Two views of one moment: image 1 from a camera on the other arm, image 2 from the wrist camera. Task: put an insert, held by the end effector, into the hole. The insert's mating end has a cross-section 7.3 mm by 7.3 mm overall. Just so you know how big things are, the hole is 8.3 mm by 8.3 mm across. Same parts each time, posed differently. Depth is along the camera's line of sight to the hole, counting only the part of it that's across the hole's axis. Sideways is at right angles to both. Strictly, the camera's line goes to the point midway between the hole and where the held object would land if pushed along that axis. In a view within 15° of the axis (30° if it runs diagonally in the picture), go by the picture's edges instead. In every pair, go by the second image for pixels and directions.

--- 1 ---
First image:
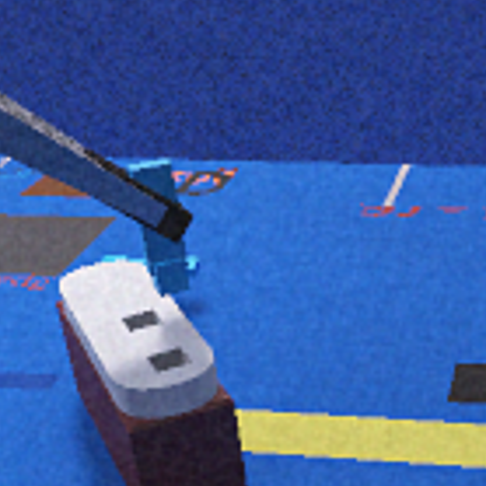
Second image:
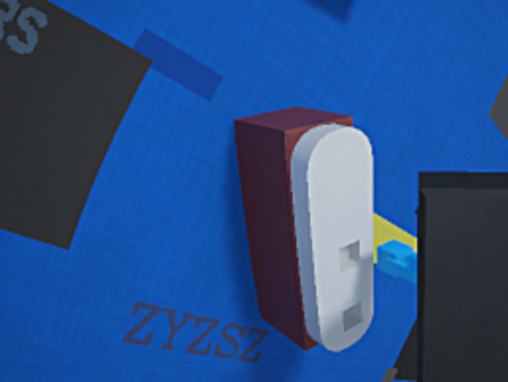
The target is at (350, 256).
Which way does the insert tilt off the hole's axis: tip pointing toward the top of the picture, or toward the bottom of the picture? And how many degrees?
0°
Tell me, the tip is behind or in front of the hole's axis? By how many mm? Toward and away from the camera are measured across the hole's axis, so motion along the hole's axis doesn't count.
behind, 6.5 mm
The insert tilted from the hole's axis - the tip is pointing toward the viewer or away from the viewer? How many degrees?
0°

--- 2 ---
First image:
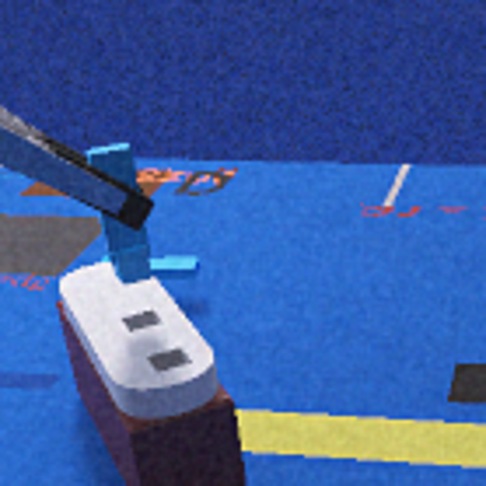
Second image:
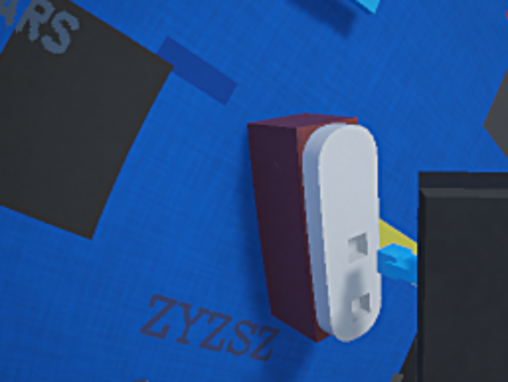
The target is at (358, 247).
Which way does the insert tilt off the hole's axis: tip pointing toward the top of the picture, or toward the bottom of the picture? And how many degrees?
0°
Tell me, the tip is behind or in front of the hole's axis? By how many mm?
0.0 mm
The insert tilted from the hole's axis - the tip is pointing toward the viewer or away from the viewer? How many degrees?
0°

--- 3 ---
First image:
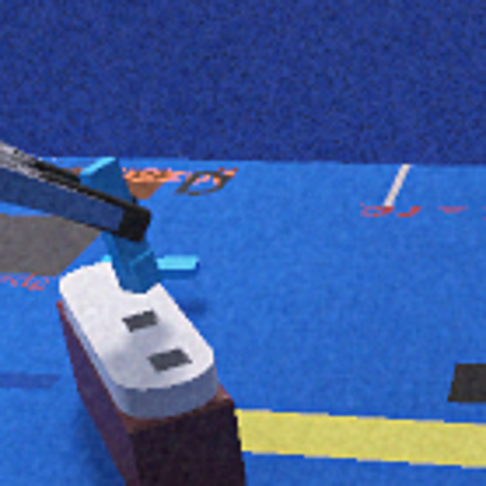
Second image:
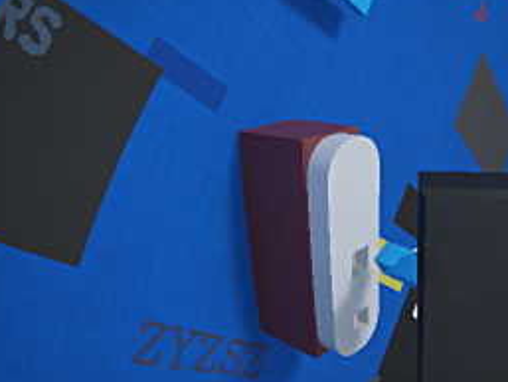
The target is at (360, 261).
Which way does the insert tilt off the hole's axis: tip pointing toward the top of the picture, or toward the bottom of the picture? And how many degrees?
up, 2°
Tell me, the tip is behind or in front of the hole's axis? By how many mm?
behind, 0.6 mm
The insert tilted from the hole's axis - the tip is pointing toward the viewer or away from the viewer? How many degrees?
away, 8°

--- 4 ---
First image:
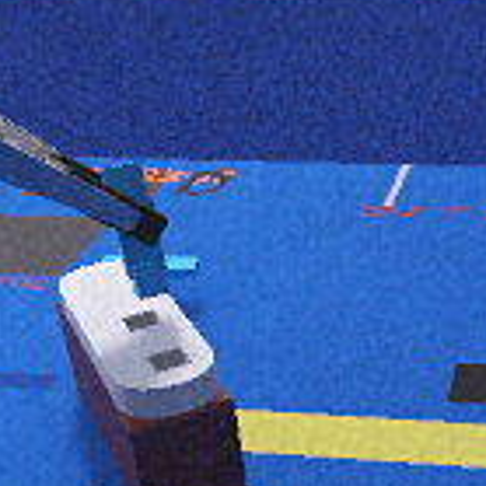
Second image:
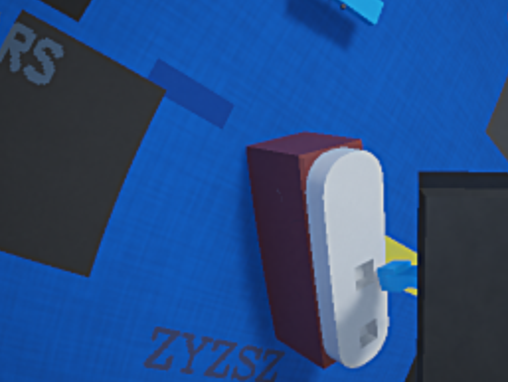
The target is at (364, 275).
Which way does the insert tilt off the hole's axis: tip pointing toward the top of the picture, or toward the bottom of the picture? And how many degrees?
down, 14°
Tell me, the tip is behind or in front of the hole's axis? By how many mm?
behind, 2.9 mm
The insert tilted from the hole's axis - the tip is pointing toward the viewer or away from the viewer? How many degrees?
away, 11°

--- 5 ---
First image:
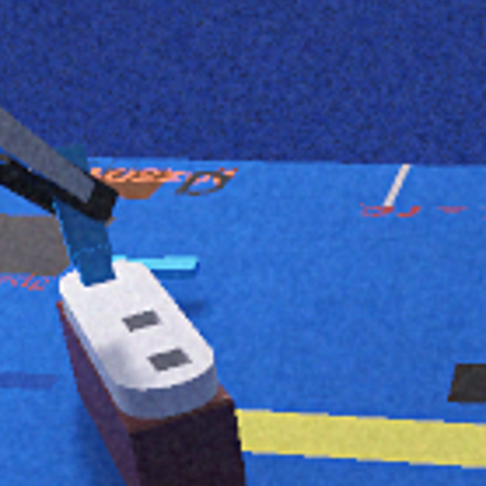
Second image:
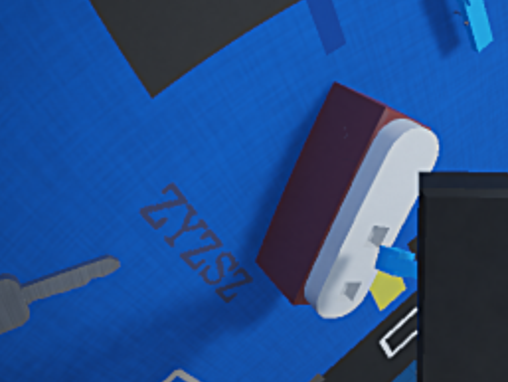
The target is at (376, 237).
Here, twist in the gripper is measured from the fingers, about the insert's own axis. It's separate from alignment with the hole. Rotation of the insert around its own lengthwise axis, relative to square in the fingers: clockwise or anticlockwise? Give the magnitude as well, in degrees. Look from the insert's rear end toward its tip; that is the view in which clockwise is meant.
clockwise, 24°
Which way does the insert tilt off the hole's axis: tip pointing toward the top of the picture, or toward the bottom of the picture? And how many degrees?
down, 15°
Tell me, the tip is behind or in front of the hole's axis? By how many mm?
in front, 7.4 mm
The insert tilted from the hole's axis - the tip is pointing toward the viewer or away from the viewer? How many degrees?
away, 7°

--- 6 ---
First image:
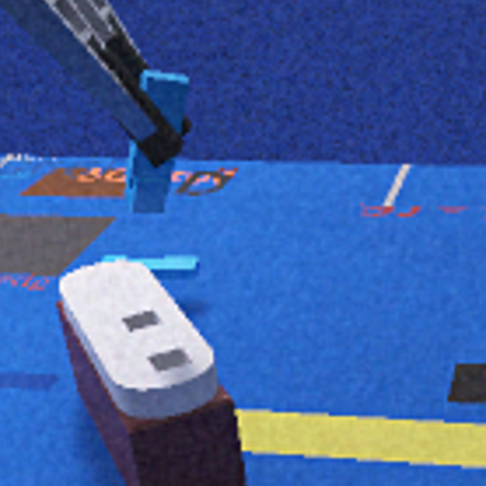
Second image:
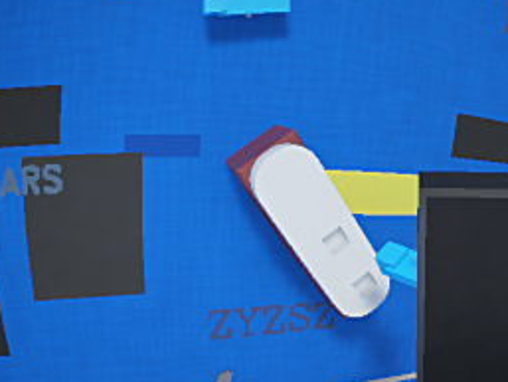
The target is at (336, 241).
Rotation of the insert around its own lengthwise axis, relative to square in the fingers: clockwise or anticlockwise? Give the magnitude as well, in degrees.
anticlockwise, 26°
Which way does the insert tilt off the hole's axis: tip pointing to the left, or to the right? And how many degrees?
left, 20°
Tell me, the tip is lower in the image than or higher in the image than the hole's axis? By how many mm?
higher, 2.6 mm
